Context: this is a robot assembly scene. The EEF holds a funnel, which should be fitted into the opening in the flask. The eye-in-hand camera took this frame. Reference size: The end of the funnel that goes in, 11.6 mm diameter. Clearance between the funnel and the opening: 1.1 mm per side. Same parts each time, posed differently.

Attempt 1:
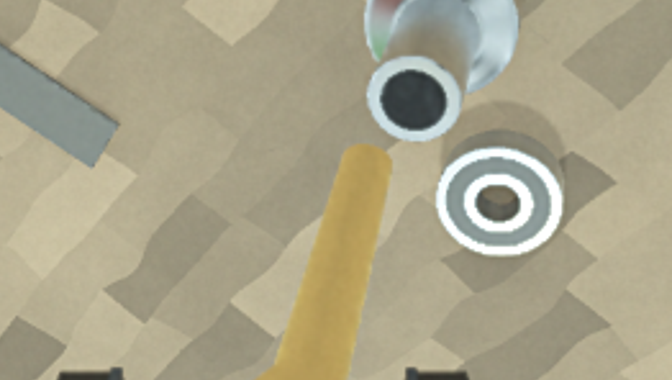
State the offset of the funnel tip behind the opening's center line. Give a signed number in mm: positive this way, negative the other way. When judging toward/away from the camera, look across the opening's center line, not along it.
-2
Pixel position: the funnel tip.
(367, 162)
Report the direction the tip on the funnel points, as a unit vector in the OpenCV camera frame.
[0.21, -0.77, 0.60]
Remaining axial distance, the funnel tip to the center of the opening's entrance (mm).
31 mm

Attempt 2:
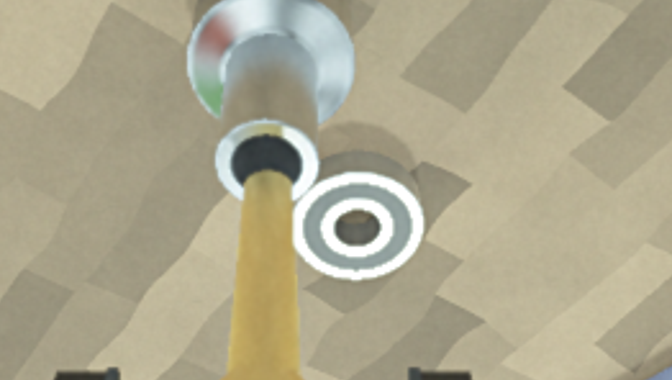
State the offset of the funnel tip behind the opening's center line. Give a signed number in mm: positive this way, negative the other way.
+3
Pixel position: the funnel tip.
(268, 190)
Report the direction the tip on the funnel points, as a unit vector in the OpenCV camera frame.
[-0.02, -0.69, 0.73]
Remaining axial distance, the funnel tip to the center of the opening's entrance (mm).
3 mm

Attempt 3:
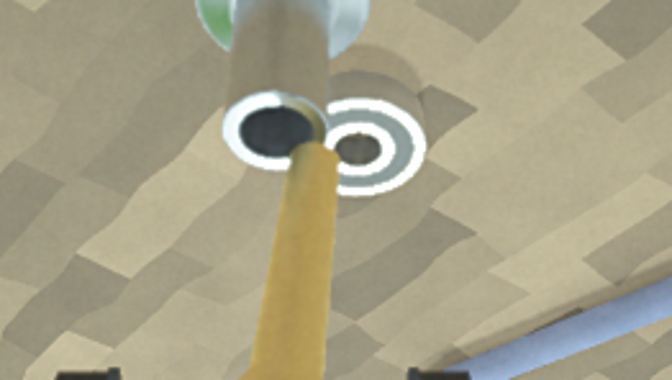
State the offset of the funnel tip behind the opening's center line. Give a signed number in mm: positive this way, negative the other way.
+3
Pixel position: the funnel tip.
(314, 160)
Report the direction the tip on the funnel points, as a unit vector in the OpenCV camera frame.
[0.09, -0.78, 0.62]
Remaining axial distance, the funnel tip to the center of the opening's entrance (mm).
4 mm

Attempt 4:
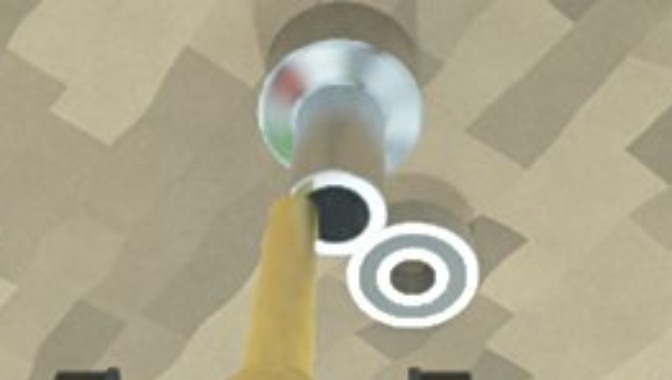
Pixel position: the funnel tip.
(293, 214)
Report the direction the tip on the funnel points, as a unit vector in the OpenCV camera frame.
[0.04, -0.61, 0.79]
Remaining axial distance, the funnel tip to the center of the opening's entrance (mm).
0 mm

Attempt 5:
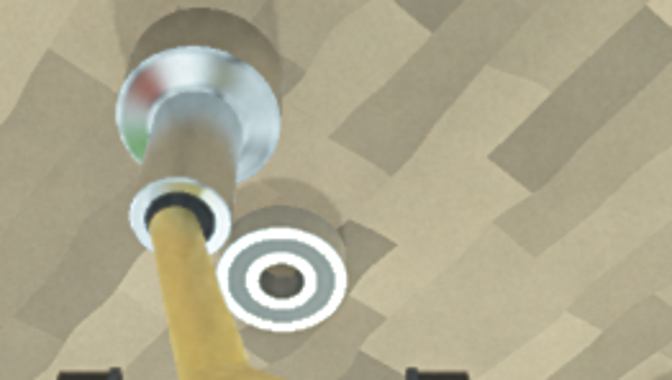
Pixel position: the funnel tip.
(174, 227)
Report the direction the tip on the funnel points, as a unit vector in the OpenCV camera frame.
[-0.26, -0.56, 0.79]
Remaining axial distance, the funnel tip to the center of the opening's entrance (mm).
2 mm

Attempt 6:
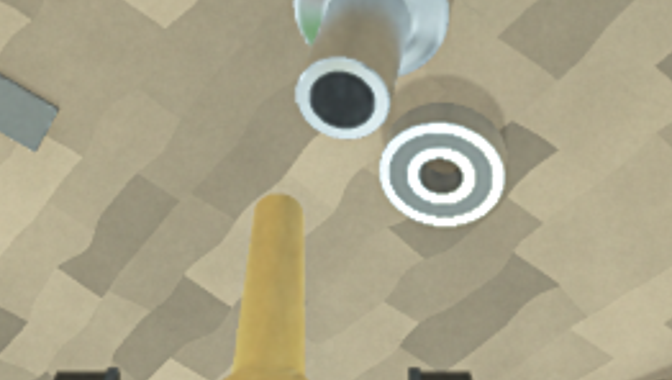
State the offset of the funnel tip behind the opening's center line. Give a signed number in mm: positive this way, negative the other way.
+9
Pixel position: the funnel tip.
(278, 213)
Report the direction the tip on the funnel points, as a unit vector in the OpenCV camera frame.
[0.00, -0.61, 0.79]
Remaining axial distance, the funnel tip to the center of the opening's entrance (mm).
28 mm

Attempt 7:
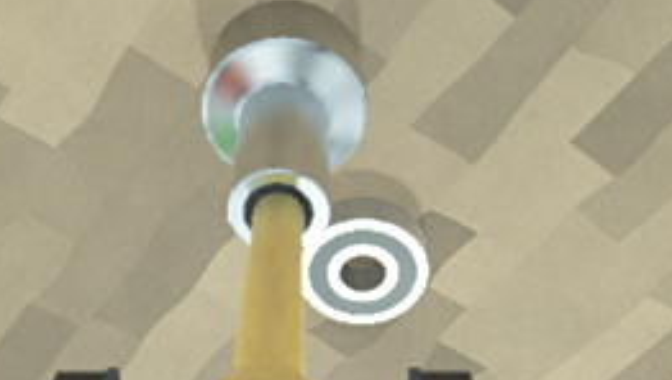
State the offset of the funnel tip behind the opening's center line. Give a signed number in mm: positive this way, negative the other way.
0
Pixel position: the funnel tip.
(278, 213)
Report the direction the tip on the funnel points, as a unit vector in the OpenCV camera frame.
[0.00, -0.61, 0.79]
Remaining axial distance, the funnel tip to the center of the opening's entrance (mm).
0 mm

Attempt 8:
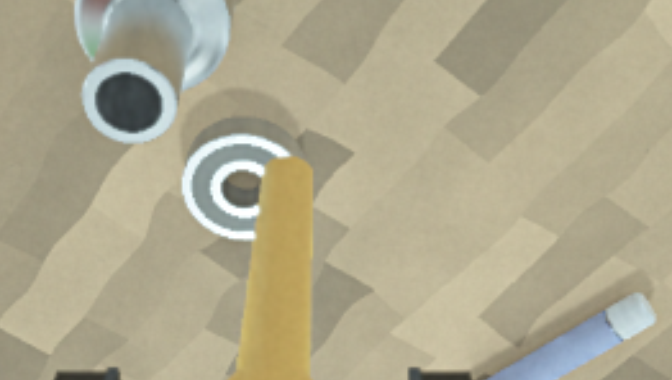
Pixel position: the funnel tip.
(287, 174)
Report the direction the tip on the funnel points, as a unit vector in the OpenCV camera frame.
[0.03, -0.74, 0.68]
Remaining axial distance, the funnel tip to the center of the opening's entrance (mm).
27 mm
